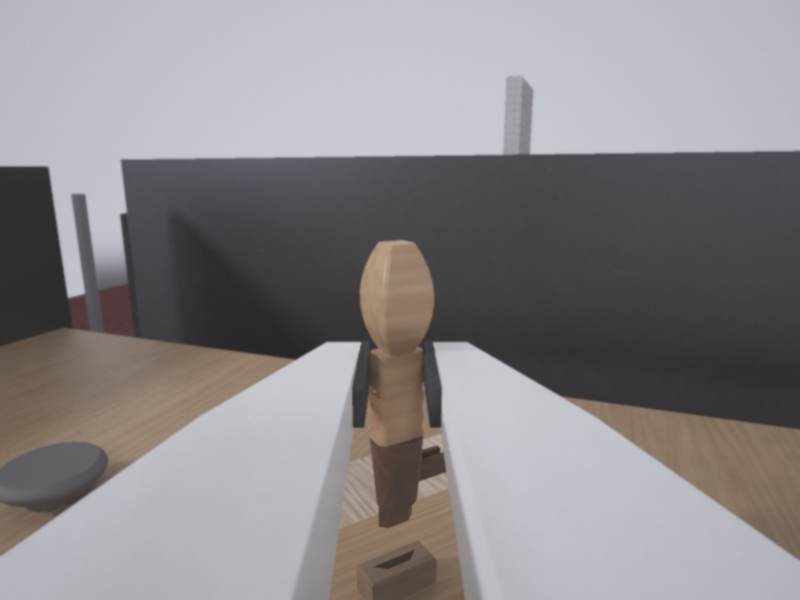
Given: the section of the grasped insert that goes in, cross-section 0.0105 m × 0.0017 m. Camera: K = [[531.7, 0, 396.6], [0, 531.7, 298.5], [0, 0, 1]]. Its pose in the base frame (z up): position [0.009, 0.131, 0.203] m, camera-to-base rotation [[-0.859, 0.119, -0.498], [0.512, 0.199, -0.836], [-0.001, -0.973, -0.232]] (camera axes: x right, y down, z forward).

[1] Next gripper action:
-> It's lined up and straight, so push it straight in.
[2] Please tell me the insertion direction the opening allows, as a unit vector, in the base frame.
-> [0.00, 0.00, -1.00]
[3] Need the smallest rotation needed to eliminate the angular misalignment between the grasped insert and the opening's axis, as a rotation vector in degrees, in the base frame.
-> [0, 0, 0]
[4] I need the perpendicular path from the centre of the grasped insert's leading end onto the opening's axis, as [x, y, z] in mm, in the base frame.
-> [0.2, 0.0, 0.0]
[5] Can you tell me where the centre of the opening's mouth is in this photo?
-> (396, 561)
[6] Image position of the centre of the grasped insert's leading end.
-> (397, 522)
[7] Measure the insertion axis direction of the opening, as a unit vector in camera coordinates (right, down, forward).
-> [0.00, 0.97, 0.23]
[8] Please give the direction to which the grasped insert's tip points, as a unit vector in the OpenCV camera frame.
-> [0.00, 0.97, 0.23]
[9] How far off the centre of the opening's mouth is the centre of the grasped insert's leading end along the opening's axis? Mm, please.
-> 11.9 mm
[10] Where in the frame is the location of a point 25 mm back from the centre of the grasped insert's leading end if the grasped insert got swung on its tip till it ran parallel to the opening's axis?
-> (397, 437)
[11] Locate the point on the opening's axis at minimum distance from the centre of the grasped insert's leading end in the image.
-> (396, 522)
